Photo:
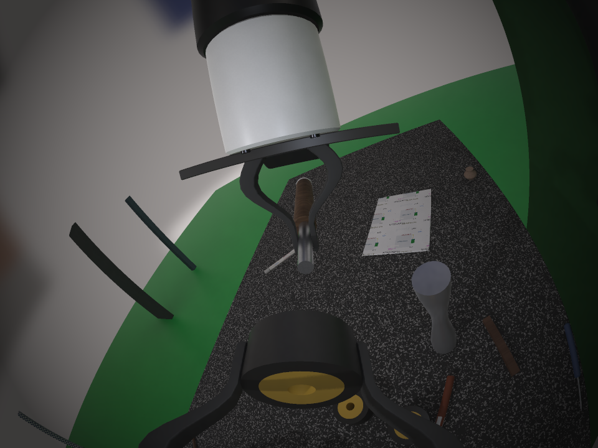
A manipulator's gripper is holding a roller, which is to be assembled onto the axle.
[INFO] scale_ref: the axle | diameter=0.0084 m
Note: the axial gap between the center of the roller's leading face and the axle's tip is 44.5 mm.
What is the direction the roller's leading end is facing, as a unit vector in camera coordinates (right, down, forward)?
[0.00, -0.44, 0.90]
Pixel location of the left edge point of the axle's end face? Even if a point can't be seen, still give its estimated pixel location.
[297, 267]
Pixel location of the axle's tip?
[305, 267]
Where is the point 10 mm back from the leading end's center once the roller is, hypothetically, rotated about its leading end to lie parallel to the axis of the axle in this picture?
[301, 365]
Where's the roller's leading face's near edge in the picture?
[301, 308]
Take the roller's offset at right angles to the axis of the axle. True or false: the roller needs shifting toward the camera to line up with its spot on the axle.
True
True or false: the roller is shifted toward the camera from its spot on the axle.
False
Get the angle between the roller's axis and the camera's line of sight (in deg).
55
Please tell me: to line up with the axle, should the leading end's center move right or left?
right
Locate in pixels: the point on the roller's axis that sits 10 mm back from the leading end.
[301, 365]
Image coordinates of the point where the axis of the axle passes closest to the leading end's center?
[306, 339]
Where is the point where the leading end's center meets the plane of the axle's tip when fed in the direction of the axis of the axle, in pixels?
[302, 271]
